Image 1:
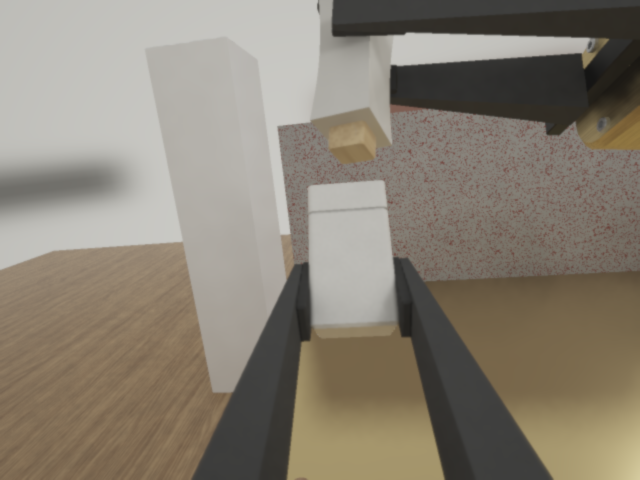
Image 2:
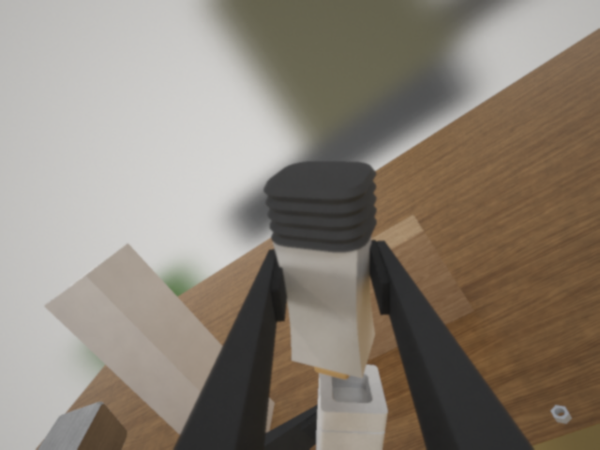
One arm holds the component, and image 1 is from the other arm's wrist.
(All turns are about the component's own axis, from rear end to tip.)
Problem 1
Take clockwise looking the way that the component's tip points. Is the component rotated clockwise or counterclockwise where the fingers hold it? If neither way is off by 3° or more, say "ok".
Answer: clockwise
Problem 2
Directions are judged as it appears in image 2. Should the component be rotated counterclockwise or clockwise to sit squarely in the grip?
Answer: counterclockwise
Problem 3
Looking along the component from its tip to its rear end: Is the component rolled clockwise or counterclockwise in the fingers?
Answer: counterclockwise
